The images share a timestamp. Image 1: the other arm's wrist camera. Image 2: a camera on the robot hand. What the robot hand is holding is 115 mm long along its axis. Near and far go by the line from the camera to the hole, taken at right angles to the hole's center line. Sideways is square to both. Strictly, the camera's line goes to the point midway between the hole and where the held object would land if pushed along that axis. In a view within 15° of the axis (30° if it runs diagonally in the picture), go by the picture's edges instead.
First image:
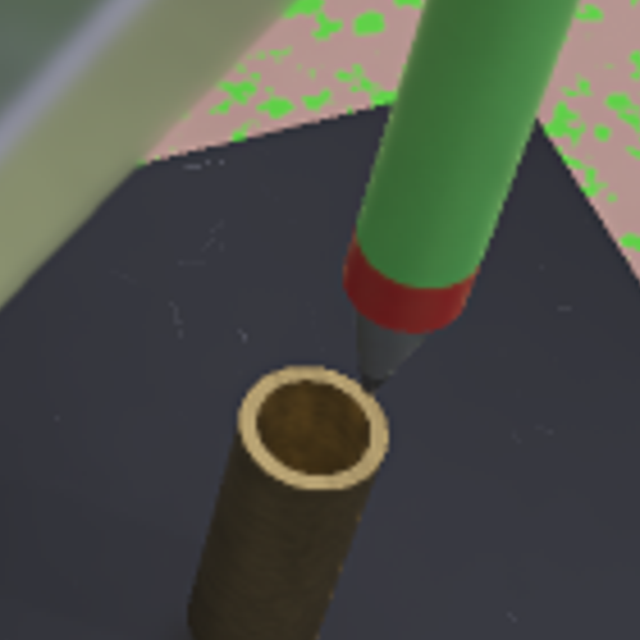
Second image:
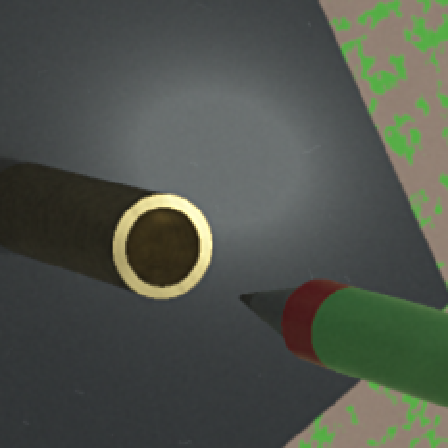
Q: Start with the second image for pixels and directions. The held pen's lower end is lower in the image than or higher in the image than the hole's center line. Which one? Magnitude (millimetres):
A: lower, 3.6 mm
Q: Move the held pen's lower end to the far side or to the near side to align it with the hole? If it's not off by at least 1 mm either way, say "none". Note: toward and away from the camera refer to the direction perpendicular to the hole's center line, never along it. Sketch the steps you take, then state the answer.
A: The second image: leading end at (243, 297), hole at (163, 247)
The first image: leading end at (367, 390), hole at (313, 427)
Let g be the gap along the axis, d the offset away from the second image's camera, and s the offset downward in the second image
s ≈ 3.6 mm
In the second image it looks 11.1 mm out along the axis: 0.52 g + 0.86 d - 0.02 s = 11.1
In the first image it looks 4.7 mm out along the axis: 0.58 g - 0.16 d - 0.8 s = 4.7
Solving: g = 14.3 mm, d = 4.4 mm
Final answer: near side
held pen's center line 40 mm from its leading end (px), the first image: (466, 101)
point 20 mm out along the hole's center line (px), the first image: (352, 305)
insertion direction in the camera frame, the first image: [-0.03, 0.57, 0.82]
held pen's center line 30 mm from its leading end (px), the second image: (386, 341)
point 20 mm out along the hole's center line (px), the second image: (248, 270)
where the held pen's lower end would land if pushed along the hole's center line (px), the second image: (184, 279)
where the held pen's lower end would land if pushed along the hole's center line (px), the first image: (339, 474)
